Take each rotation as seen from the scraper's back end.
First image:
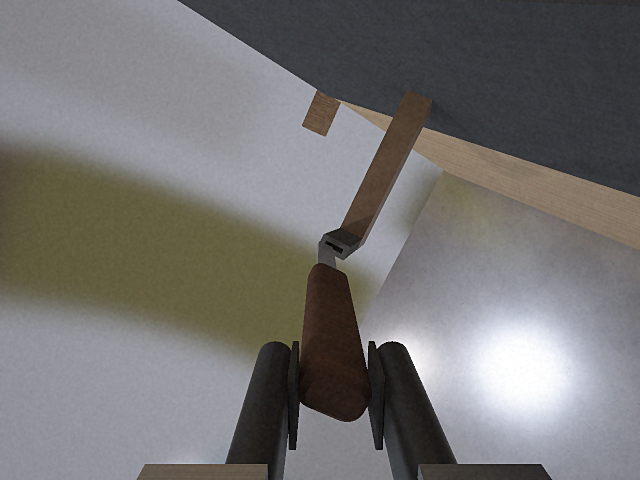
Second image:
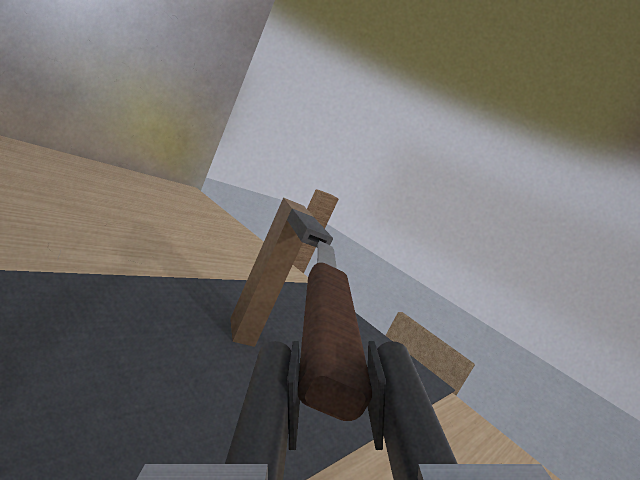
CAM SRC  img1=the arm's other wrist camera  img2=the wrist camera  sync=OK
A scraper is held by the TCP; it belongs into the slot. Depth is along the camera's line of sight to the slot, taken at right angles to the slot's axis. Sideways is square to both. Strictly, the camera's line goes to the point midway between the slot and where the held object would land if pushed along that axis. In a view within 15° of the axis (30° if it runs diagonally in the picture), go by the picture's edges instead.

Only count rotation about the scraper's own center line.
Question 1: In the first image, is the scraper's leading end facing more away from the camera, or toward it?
Away
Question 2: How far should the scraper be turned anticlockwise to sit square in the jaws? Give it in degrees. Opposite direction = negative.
+26.0
